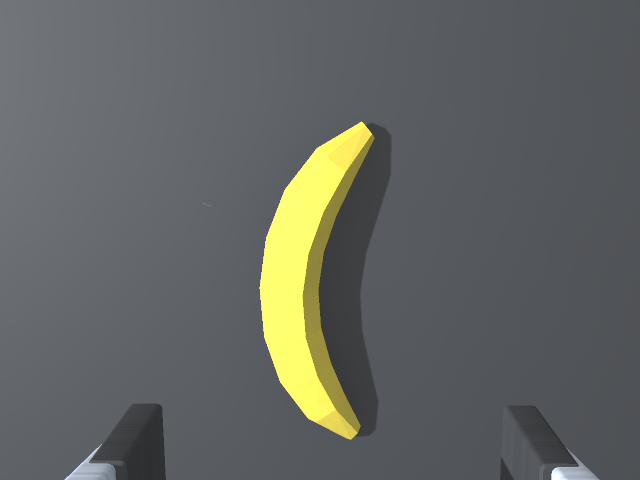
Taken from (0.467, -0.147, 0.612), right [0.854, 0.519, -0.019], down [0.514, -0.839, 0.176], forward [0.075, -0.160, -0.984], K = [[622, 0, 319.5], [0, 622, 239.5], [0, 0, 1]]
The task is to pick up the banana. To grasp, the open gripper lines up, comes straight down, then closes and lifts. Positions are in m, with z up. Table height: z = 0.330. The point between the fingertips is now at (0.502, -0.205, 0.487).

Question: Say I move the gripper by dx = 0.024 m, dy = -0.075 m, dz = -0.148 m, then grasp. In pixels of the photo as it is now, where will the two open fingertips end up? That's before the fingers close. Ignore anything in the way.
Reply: (215, 438) and (369, 439)

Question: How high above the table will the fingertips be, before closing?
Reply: 0.009 m

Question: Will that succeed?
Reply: No

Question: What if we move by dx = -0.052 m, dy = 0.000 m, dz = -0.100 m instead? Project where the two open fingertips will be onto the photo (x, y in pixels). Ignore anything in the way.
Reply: (114, 241) and (311, 241)

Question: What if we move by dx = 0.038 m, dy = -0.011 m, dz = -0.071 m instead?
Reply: (303, 418) and (520, 420)
